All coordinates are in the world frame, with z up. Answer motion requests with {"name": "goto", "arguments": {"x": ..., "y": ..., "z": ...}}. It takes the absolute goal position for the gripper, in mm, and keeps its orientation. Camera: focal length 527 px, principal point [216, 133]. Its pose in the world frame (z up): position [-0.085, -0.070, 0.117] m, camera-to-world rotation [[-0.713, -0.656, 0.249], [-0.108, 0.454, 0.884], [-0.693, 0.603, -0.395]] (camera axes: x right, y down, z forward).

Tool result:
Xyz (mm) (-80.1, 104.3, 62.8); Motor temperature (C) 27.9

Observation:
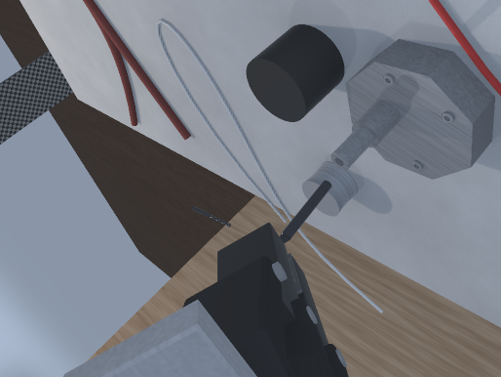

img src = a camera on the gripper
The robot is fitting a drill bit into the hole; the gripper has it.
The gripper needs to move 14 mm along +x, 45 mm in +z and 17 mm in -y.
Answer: {"name": "goto", "arguments": {"x": -66.1, "y": 87.3, "z": 107.8}}
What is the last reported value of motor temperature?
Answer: 27.9 C
